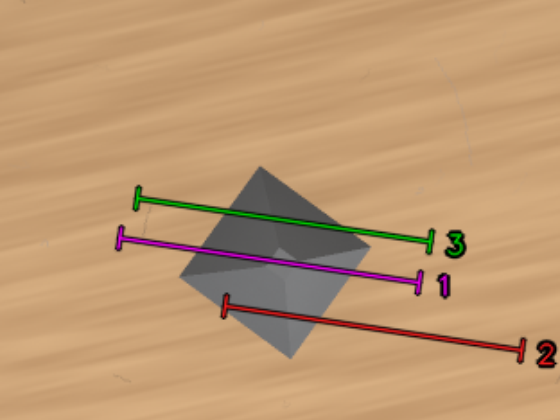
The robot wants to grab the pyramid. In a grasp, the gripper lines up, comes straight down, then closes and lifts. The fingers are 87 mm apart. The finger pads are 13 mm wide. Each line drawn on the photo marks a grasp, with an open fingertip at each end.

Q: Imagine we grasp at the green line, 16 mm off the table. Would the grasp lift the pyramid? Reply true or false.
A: false
